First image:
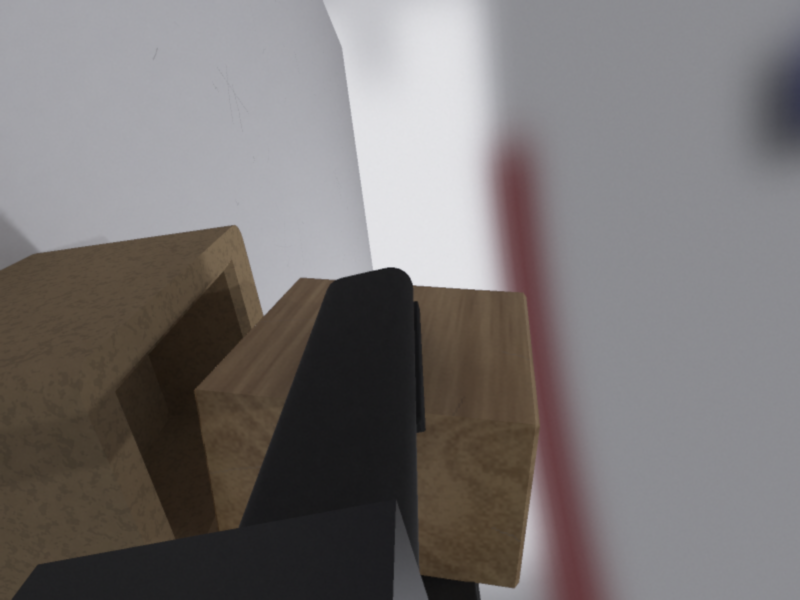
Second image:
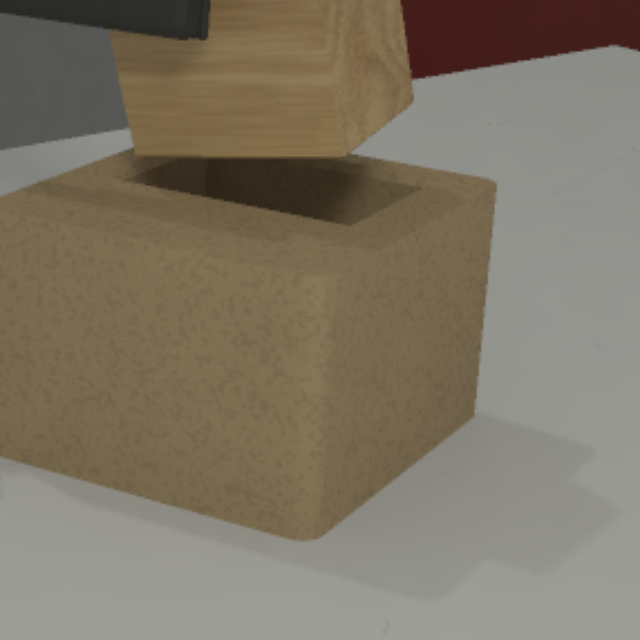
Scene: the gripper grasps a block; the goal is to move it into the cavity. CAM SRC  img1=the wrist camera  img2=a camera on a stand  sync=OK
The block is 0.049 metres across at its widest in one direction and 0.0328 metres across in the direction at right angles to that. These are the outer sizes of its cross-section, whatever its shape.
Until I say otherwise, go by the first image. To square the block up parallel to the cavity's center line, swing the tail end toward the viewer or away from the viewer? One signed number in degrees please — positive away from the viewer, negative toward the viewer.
4

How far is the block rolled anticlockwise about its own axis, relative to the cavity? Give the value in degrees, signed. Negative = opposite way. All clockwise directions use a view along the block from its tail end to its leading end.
0

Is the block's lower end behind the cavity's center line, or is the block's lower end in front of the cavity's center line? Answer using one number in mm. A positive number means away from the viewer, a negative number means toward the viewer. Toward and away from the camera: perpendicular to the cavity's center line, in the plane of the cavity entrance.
0.1

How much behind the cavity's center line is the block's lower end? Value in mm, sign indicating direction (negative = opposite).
0.1
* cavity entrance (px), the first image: (218, 399)
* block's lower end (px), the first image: (263, 392)
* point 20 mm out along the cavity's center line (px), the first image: (312, 388)
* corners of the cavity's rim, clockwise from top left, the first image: (231, 269), (269, 403), (199, 578), (125, 392)
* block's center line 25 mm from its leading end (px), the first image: (381, 404)
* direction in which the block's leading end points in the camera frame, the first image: [-0.99, -0.07, 0.15]
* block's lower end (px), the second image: (275, 131)
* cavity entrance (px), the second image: (271, 177)
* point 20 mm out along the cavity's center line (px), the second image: (275, 81)
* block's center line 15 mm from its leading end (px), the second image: (262, 60)
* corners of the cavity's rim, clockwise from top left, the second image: (111, 175), (207, 138), (428, 179), (345, 221)
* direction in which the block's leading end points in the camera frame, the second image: [0.17, 0.86, 0.48]
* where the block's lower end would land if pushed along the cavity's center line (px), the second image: (273, 177)
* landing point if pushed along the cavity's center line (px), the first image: (218, 398)

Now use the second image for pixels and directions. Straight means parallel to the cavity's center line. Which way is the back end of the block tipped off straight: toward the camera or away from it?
The back end is tipped toward the camera.

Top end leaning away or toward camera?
toward
